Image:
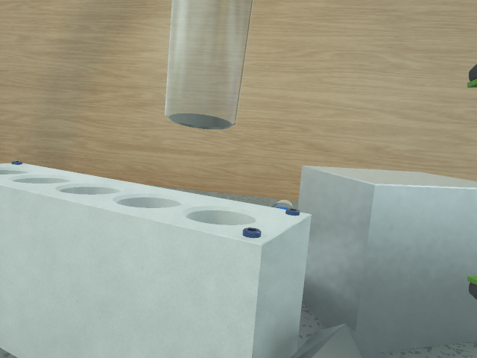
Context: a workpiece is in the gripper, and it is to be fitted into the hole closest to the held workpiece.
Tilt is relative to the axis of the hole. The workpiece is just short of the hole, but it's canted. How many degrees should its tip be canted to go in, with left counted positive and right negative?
-3°

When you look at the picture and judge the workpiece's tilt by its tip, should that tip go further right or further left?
The tip should go further right.

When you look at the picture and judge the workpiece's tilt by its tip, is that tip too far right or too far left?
The tip is too far left.

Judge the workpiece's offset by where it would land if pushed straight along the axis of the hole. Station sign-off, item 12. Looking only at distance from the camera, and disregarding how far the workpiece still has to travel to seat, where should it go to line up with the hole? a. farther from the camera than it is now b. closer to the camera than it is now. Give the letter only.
a

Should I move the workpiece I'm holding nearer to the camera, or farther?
I should move it farther.

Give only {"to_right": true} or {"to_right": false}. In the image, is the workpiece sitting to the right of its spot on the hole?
{"to_right": false}

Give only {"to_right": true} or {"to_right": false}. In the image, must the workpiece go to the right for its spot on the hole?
{"to_right": true}

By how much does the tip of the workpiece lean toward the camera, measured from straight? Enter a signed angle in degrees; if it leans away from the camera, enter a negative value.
-14°

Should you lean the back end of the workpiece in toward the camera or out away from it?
away

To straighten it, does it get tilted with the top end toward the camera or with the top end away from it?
Top away
